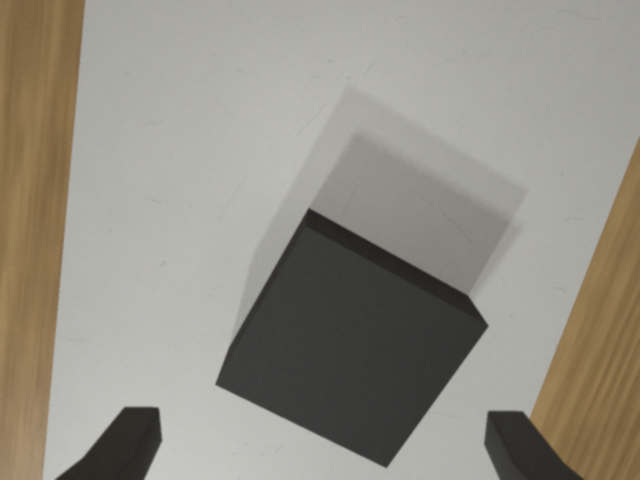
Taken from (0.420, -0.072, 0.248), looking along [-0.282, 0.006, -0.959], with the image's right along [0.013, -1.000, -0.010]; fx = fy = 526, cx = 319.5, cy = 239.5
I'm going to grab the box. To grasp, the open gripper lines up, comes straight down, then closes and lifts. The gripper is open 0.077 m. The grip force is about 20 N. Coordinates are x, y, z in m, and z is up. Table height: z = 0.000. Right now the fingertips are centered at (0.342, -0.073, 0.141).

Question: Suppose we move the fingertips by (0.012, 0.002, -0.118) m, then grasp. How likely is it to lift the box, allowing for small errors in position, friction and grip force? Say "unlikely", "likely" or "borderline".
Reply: unlikely

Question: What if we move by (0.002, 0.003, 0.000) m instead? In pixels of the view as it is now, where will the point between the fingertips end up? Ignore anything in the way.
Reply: (309, 420)

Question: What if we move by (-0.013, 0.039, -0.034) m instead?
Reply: (194, 392)
